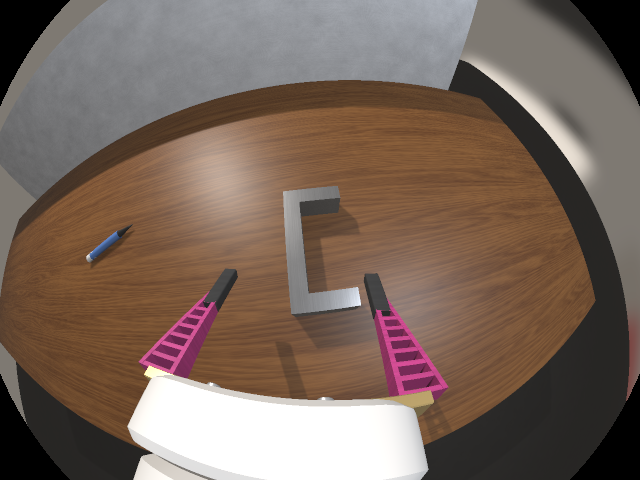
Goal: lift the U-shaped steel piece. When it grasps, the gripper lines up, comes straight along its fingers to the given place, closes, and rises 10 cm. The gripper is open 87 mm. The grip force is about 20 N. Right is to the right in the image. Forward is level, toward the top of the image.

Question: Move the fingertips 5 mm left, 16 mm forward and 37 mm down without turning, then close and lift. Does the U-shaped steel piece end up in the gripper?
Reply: No

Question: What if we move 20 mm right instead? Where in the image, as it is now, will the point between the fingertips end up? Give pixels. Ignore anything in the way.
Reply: (329, 276)

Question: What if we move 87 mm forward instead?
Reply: (303, 175)

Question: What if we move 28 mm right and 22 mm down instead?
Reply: (338, 284)

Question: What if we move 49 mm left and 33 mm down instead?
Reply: (244, 285)

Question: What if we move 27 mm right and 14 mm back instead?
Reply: (339, 296)

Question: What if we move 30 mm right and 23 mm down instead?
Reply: (340, 284)

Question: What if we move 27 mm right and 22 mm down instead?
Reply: (337, 284)
